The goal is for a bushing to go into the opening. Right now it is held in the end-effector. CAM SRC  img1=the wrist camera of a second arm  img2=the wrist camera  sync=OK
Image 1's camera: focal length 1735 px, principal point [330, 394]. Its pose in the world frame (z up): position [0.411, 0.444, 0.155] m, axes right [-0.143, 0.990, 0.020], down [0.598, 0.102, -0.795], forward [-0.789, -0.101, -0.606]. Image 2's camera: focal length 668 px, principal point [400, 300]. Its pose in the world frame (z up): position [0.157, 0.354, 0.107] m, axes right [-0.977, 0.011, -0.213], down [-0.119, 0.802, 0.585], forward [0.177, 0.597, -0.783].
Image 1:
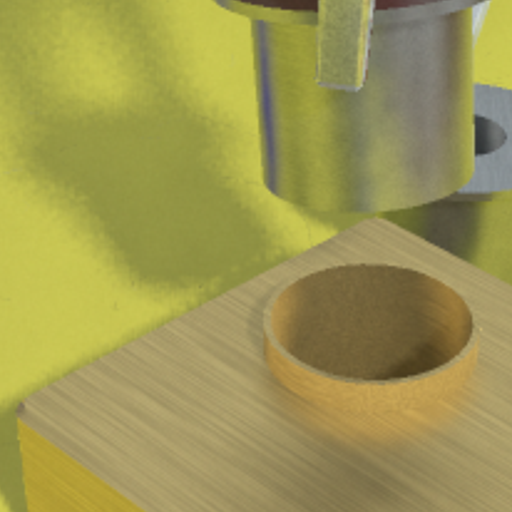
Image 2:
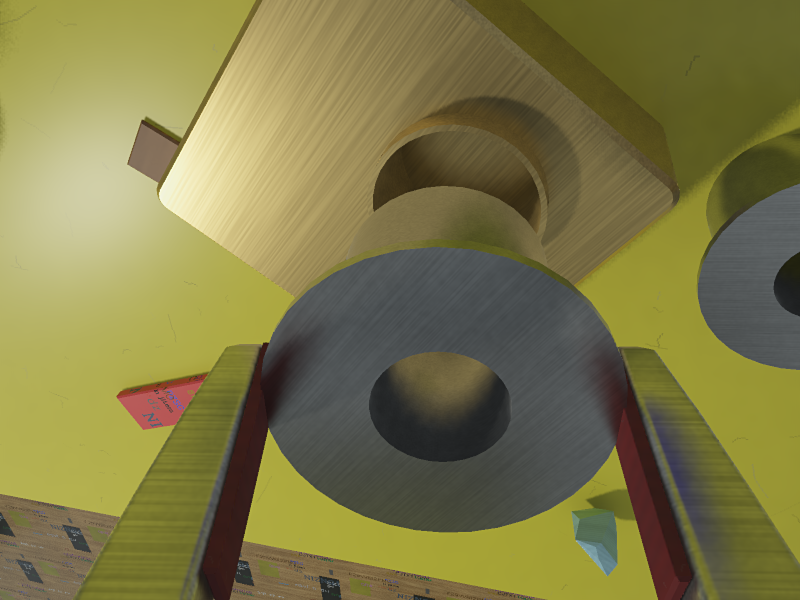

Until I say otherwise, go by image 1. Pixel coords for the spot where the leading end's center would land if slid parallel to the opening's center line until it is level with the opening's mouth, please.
[362, 310]
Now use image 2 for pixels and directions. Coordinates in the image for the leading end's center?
[445, 281]
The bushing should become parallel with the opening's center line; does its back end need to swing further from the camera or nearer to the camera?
further
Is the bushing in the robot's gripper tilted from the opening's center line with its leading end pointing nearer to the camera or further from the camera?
further
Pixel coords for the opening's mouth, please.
[454, 211]
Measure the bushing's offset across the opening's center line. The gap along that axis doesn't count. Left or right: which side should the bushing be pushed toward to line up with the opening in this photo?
left
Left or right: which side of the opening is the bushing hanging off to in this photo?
right
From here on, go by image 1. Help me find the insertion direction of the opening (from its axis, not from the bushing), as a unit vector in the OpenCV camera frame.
[-0.02, 0.80, 0.61]
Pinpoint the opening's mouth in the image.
[371, 319]
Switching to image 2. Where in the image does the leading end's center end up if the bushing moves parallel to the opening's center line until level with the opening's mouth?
[467, 204]
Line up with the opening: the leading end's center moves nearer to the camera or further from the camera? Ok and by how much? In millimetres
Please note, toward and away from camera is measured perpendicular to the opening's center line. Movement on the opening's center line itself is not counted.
further, 2 mm
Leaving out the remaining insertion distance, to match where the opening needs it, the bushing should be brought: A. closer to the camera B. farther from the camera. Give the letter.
B
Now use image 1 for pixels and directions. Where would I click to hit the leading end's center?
[368, 170]
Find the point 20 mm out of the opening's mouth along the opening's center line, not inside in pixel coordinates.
[376, 217]
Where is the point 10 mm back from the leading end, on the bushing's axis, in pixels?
[365, 111]
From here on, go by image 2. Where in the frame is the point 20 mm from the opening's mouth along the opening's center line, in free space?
[438, 265]
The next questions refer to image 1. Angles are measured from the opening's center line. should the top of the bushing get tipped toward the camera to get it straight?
yes
